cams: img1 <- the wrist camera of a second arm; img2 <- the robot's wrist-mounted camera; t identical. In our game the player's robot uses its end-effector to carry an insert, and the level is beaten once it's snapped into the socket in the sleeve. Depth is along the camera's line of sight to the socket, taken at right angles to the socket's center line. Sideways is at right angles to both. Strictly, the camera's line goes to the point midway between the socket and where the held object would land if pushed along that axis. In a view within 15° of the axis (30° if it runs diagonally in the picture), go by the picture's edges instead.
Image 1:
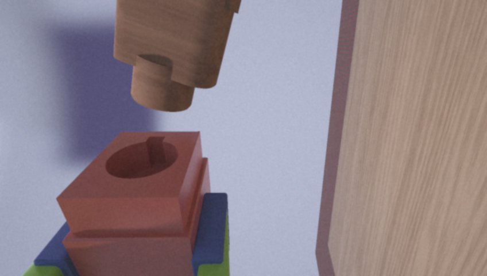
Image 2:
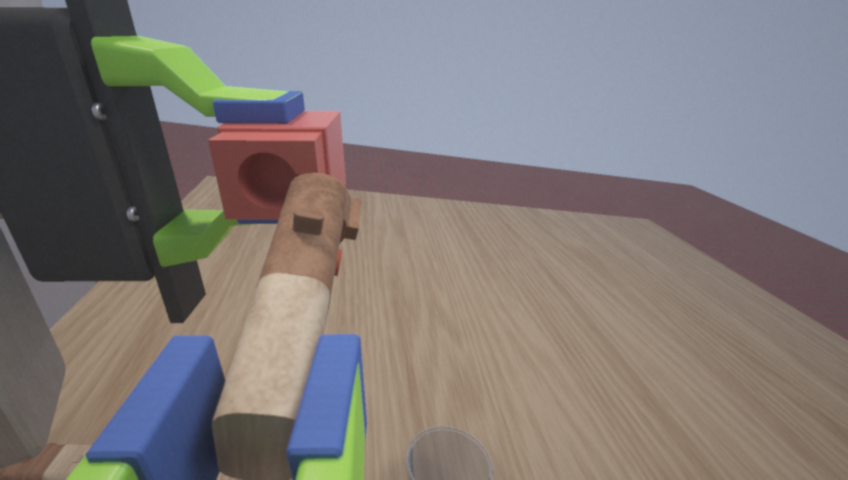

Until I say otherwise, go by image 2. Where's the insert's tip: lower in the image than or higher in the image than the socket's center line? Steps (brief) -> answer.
Tip at (320, 197), socket at (268, 181)
Gap along the axis ≈ 9.4 mm
Pushed straight in, it lands at (326, 186)
Its miss has a component of 5.1 px down in the image
Scale that way ≈ 3.27 px/mm
Offset = 5.1 / 3.27 = 1.6 mm
Answer: Lower
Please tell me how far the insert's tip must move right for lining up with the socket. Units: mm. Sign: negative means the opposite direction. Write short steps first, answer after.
Tip at (320, 197), socket at (268, 181)
Gap along the axis ≈ 9.4 mm
Pushed straight in, it lands at (326, 186)
Its miss has a component of 57.7 px right
Scale that way ≈ 3.42 px/mm
Offset = 57.7 / 3.42 = 16.9 mm
Answer: -16.9
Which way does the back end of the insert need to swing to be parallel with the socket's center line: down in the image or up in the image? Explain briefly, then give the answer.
Tip at (320, 197)
50 mm back along its center line: (281, 359)
If it were straight, that would be at (262, 303)
The difference has a component of 65.0 px down in the image
At about 4.51 px/mm, that's 65.0 / 4.51 = 14.4 mm
Its back end leans asin(14.4 / 50) = 17° that way, so its tip points up in the image
Answer: Up
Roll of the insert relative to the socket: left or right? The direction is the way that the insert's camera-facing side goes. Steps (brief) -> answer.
Across its tip, its midline runs from (285, 190) to (354, 203)
Matched to the socket, that would run from (285, 197) to (354, 197)
So it's rolled about 14° right
Answer: Right
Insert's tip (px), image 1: (162, 99)
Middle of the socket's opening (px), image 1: (143, 157)
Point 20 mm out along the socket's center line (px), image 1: (125, 78)
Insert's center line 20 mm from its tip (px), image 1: (173, 29)
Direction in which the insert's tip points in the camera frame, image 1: [-0.29, 0.85, 0.43]
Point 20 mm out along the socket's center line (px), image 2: (243, 207)
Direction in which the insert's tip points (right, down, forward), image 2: [-0.03, -0.69, 0.73]
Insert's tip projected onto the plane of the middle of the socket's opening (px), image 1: (167, 128)
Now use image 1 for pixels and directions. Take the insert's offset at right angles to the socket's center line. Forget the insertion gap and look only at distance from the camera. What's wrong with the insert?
Too far from the camera.
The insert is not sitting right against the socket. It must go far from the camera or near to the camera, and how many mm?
Near to the camera, by 15.2 mm.
